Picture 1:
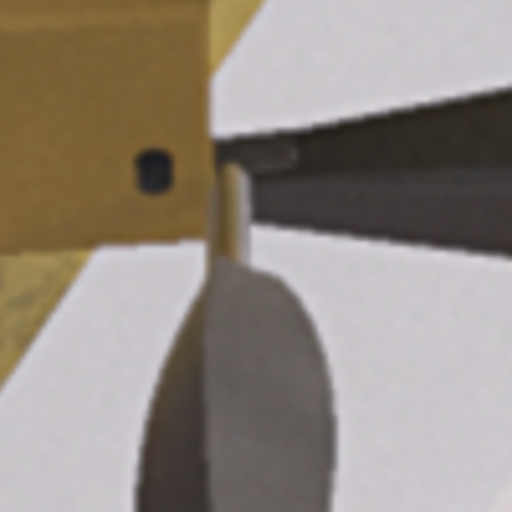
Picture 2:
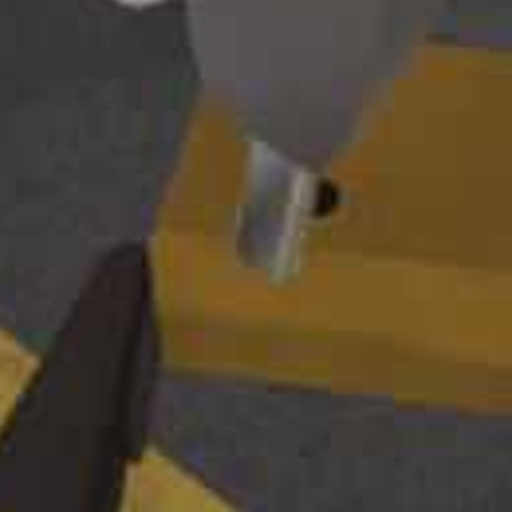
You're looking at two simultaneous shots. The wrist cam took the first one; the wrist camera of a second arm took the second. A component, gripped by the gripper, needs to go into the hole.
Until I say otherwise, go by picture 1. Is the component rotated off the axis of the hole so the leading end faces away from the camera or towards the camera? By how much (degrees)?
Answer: 9° away

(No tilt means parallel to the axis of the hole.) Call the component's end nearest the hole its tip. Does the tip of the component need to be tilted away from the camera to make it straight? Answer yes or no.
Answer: no

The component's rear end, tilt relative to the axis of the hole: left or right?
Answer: left

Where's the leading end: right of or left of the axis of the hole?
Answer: right

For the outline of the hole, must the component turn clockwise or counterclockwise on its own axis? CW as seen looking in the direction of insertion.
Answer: counterclockwise

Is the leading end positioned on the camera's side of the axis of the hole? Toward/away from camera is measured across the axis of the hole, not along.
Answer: no

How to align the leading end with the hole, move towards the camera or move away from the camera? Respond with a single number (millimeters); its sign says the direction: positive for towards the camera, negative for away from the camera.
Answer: +2
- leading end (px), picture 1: [226, 181]
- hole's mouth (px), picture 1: [154, 171]
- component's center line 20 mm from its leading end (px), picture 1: [230, 321]
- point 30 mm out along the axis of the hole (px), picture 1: [161, 431]
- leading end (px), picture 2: [264, 264]
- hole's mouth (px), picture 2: [300, 194]
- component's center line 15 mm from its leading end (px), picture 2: [288, 140]
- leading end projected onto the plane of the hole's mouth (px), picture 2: [264, 267]
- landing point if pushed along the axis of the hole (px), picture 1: [226, 178]
